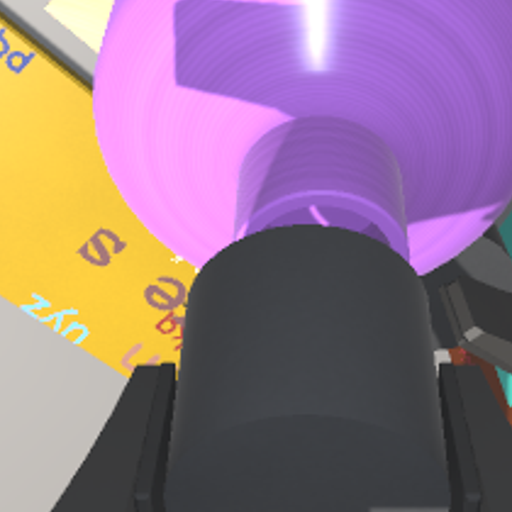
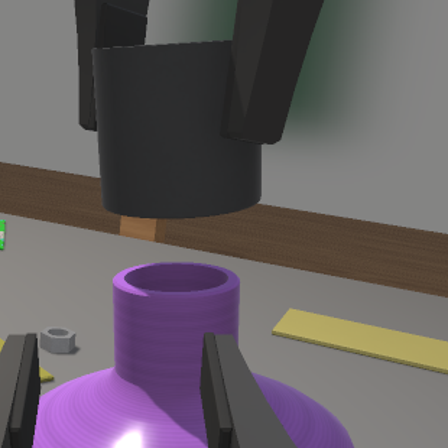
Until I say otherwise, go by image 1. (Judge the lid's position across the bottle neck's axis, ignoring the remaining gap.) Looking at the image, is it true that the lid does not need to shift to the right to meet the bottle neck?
No

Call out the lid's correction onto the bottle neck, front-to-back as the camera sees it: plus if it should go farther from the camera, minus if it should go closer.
+3.3 mm

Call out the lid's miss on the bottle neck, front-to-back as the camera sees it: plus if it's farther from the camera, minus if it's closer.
-3.3 mm

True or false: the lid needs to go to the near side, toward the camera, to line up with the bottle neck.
False

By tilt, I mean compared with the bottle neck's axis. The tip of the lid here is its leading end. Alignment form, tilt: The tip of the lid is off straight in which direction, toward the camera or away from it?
The tip is off straight by 3° toward the camera.

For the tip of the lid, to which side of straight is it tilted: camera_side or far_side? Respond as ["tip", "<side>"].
["tip", "camera_side"]
